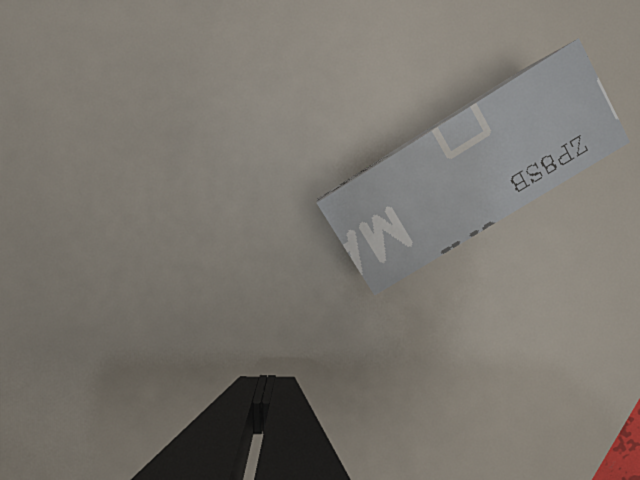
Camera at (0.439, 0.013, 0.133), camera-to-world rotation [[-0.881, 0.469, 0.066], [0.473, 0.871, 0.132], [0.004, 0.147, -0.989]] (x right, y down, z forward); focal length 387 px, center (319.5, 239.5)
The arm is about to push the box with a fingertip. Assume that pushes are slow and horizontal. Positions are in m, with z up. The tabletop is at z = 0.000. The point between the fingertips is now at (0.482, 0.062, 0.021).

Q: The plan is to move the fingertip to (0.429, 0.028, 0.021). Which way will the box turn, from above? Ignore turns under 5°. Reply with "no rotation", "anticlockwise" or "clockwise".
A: clockwise

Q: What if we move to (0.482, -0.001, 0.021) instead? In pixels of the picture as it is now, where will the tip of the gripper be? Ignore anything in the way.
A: (160, 210)
